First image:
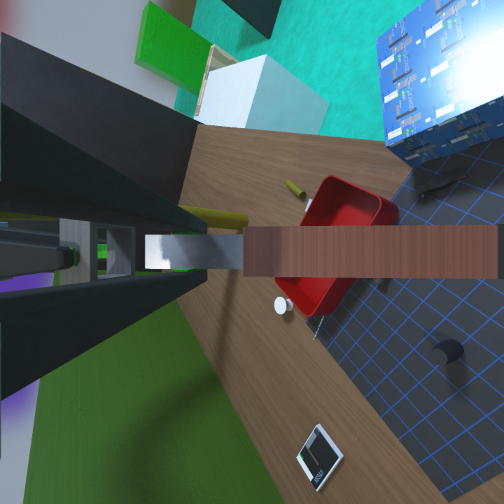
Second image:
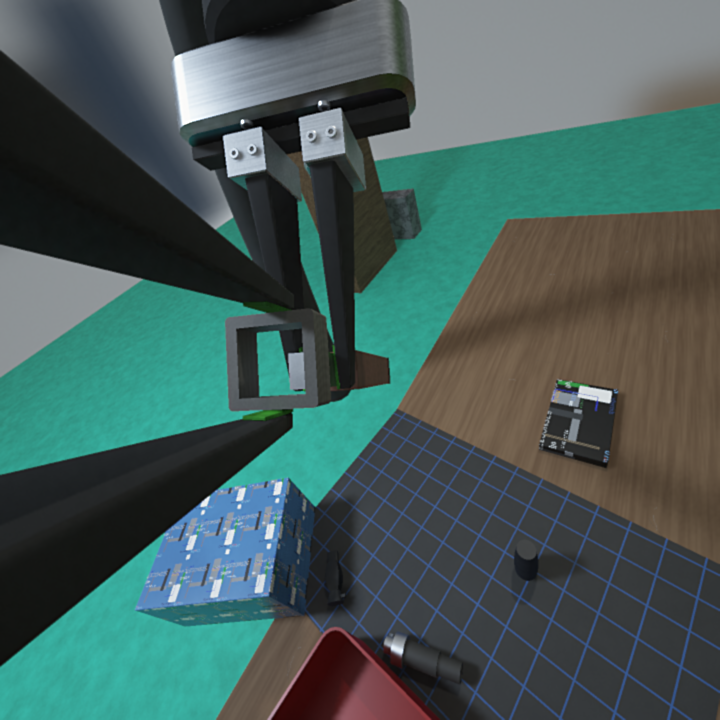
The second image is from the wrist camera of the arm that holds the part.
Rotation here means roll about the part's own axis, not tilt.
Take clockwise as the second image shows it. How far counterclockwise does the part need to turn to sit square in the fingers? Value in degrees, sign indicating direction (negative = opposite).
-4

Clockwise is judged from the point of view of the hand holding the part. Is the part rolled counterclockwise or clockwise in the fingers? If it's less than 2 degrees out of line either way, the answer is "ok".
Counterclockwise

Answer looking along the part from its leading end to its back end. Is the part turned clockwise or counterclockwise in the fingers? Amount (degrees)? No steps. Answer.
4 degrees clockwise
